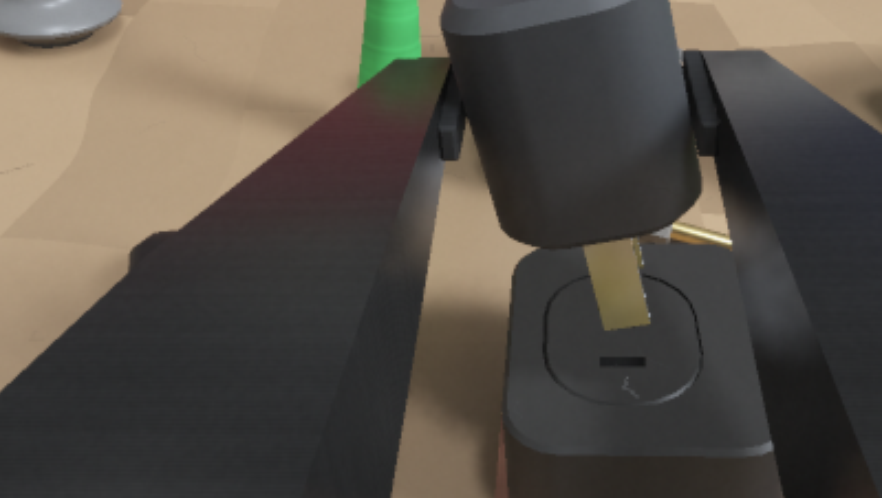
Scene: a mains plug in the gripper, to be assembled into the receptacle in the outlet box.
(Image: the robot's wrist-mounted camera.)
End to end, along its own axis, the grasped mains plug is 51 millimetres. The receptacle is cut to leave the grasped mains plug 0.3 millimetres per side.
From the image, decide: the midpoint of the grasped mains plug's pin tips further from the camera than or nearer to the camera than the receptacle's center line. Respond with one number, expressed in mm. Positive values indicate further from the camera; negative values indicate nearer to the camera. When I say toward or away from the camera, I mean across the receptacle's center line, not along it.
-9
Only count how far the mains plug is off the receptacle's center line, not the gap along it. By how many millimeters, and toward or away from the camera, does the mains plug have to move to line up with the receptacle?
9 mm away from the camera.
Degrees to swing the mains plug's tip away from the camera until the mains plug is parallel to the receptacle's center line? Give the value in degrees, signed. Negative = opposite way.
1
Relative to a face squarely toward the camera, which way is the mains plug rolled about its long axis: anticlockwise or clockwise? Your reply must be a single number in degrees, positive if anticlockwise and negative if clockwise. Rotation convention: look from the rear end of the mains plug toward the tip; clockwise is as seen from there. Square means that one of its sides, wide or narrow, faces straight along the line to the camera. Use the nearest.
-6
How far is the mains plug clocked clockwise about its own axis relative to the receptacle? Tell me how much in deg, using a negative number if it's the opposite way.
0
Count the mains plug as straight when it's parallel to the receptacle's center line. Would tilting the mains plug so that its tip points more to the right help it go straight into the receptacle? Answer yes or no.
no
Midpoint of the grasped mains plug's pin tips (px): (625, 296)
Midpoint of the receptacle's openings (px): (620, 333)
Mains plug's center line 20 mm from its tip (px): (597, 179)
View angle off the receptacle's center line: 48 degrees
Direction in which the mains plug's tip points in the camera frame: [0.25, 0.87, 0.42]
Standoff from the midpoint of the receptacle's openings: 15 mm
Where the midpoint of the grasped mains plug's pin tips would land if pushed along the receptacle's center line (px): (624, 374)
